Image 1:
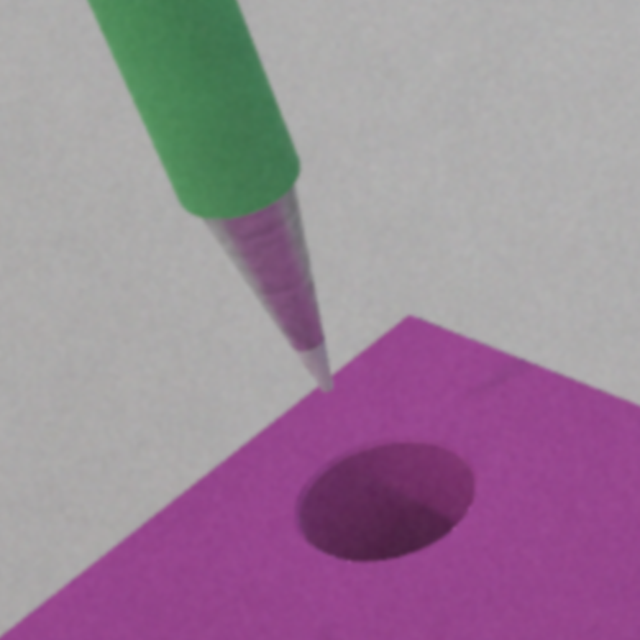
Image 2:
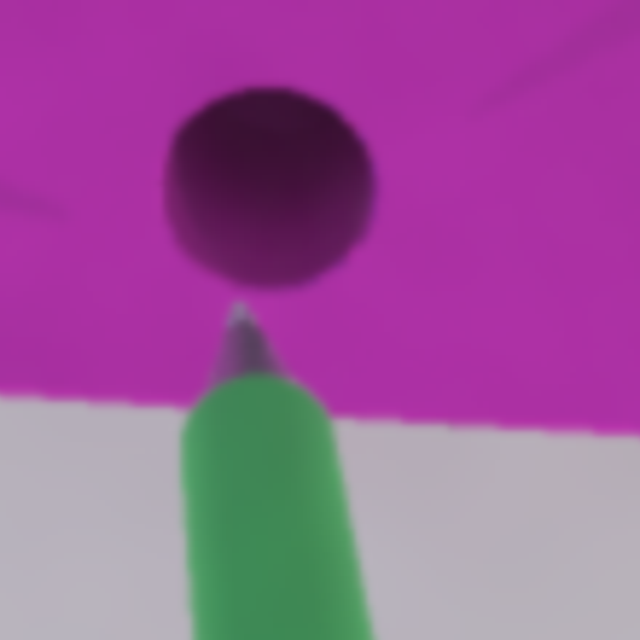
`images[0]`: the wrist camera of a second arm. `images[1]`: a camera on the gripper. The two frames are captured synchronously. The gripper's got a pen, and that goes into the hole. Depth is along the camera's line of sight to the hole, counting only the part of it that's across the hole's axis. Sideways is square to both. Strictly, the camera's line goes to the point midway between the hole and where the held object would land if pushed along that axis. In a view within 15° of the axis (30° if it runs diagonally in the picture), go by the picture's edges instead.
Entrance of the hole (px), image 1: (386, 496)
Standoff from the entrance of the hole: 10.3 mm
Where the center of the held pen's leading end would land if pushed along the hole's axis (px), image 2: (245, 259)
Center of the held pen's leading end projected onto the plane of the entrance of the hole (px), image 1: (352, 467)
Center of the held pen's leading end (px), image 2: (239, 308)
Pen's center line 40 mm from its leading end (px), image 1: (181, 41)
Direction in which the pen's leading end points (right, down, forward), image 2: [-0.09, -0.37, 0.93]
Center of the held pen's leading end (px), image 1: (327, 388)
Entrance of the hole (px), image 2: (267, 189)
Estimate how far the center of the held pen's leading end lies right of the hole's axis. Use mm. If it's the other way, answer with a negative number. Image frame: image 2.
-1.1
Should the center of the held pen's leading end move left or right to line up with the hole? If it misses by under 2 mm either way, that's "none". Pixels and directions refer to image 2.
none
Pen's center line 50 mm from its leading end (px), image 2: (279, 615)
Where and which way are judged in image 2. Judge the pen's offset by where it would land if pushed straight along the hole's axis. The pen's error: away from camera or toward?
Away from the camera.
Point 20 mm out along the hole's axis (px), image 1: (338, 336)
